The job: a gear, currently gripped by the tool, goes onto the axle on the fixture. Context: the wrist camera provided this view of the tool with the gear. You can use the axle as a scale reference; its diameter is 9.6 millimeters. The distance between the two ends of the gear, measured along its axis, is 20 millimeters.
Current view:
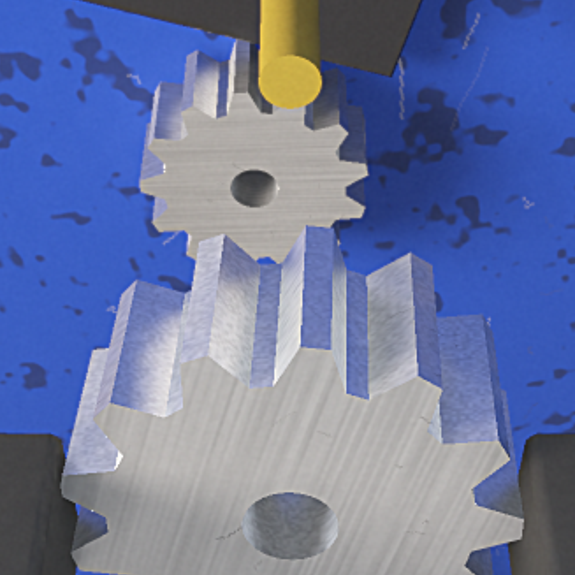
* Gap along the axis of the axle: 67.6 mm

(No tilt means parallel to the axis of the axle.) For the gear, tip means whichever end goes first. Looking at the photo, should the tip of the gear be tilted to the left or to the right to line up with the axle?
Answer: To the left.
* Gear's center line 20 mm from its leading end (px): x=290, y=525
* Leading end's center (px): x=296, y=398
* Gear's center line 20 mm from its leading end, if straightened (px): x=297, y=539

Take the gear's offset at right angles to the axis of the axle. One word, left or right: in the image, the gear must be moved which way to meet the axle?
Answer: left

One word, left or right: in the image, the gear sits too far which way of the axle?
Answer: right

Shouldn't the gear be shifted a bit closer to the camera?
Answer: No

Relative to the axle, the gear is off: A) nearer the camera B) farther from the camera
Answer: A
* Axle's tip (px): x=290, y=82
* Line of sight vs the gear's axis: 41°
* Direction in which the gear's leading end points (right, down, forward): [0.03, -0.63, 0.78]

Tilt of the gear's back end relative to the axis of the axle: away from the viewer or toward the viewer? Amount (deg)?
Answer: Toward, 7°
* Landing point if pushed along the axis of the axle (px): x=295, y=69
